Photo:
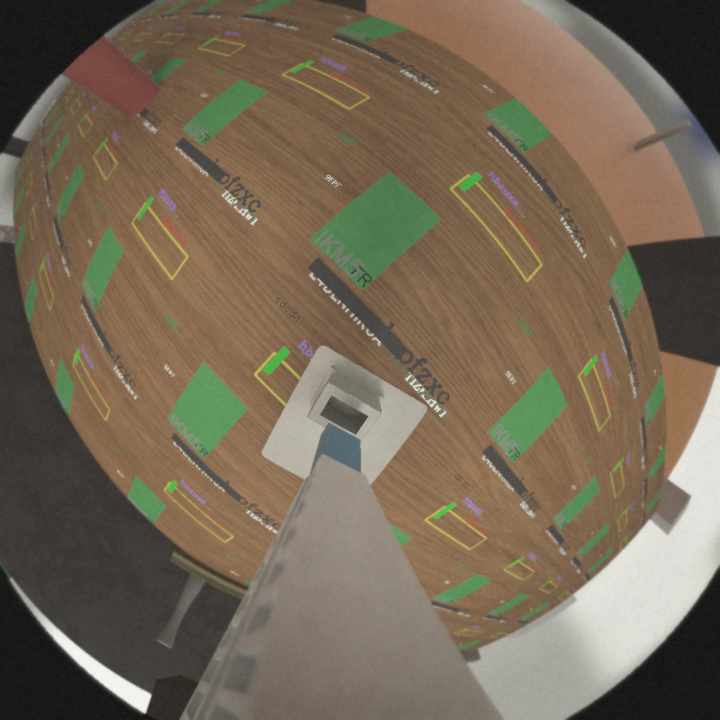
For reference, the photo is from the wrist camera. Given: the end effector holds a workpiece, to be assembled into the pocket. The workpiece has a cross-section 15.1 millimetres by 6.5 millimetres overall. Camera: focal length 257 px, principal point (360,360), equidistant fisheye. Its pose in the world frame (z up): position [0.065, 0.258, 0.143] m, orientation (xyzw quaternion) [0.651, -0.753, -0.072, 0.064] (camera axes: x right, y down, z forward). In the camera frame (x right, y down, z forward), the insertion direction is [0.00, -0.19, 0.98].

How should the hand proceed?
It's lined up and straight, so guide it straight in.
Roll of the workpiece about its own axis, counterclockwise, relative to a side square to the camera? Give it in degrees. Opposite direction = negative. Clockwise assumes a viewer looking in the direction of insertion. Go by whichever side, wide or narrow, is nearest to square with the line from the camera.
-23.2
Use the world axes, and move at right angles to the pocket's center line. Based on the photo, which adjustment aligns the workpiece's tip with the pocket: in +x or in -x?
+x
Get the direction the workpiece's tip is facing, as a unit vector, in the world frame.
[0.00, 0.01, -1.00]
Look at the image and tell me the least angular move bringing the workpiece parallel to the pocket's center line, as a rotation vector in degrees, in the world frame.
[0, 0, 0]
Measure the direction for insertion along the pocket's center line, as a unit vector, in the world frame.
[0.00, 0.00, -1.00]
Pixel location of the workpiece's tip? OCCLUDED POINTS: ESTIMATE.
(340,436)
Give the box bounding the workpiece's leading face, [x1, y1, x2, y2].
[324, 424, 357, 447]
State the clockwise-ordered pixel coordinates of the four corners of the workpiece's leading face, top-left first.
(329,424), (357,439), (351,447), (324,432)
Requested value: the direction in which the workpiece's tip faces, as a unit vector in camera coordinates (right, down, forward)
[-0.01, -0.19, 0.98]
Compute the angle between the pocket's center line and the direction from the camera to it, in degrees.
23.7°
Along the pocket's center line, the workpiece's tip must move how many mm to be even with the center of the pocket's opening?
19 mm
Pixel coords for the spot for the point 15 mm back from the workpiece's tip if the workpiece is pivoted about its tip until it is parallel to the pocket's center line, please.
(338,455)
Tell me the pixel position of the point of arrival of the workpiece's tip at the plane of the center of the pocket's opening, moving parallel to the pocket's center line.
(343,417)
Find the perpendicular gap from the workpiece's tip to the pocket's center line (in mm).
1 mm
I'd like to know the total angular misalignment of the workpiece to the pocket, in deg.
0.4°
